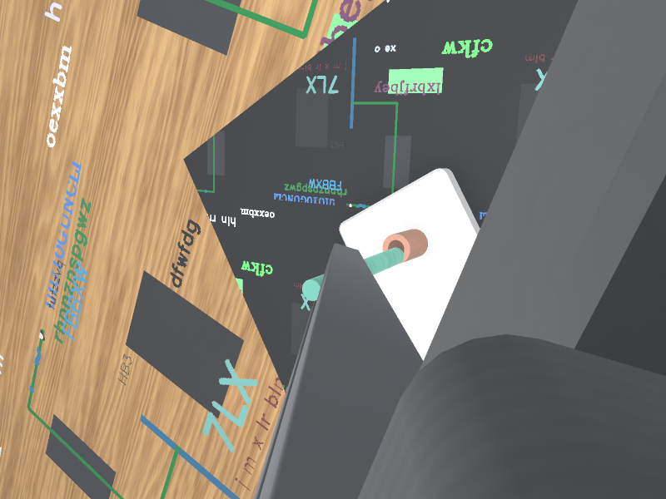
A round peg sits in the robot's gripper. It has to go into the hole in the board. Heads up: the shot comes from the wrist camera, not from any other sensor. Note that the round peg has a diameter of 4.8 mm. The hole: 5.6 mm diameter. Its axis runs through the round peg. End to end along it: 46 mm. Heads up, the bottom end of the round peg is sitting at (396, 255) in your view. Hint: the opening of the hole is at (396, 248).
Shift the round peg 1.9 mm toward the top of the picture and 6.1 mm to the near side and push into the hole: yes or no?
No. That move goes the wrong way. Move the round peg 1.9 mm toward the top of the picture and 6.1 mm to the far side. Then slide it straight in.
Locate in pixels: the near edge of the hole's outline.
(403, 246)
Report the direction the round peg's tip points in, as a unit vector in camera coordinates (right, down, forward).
[0.49, -0.15, 0.86]
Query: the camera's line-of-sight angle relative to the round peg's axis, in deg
25 deg
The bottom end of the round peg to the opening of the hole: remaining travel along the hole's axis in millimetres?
13.6 mm
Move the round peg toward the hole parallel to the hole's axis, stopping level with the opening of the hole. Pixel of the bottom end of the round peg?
(415, 249)
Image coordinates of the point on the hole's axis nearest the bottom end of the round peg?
(376, 255)
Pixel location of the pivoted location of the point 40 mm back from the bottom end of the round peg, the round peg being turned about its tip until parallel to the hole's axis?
(320, 281)
